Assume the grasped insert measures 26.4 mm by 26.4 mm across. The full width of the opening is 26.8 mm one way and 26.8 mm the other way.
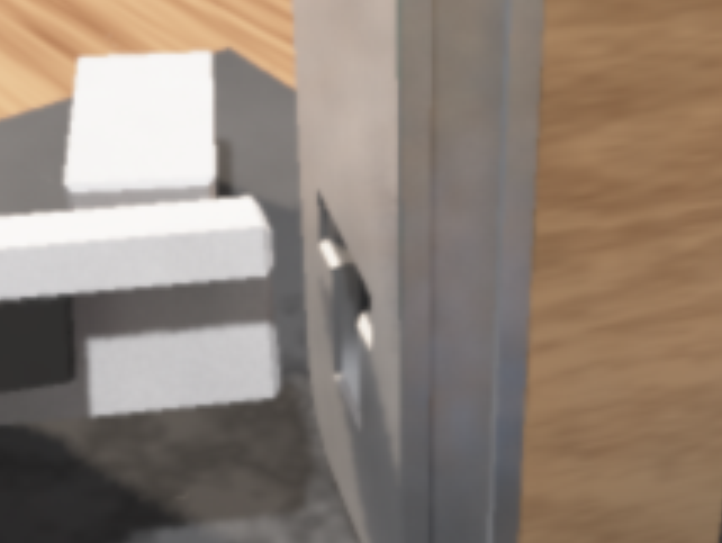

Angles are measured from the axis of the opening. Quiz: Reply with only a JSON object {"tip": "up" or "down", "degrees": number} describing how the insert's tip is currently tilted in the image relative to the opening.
{"tip": "down", "degrees": 4}

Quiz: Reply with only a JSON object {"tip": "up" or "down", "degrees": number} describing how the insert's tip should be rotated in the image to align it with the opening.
{"tip": "up", "degrees": 4}

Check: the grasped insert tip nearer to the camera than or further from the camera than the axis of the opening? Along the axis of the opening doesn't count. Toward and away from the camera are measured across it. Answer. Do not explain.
further

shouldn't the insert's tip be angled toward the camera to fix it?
no

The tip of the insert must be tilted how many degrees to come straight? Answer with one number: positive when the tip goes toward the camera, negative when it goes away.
-6°

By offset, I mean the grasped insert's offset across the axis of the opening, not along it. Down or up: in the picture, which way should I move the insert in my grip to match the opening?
down

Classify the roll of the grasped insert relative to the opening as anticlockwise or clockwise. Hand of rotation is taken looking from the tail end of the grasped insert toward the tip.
anticlockwise

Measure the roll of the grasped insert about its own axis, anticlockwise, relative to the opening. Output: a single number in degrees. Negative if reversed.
22

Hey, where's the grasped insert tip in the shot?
[271, 299]

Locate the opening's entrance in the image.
[345, 324]

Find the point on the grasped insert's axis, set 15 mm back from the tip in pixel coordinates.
[167, 308]

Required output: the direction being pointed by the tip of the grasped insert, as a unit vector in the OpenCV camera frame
[0.98, -0.10, 0.17]

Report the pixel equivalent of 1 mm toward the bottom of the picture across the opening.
7.0

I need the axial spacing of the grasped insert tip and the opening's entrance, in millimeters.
8.5

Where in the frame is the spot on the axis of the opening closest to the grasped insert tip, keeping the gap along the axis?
[286, 334]

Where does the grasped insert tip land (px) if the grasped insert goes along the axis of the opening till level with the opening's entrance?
[328, 289]
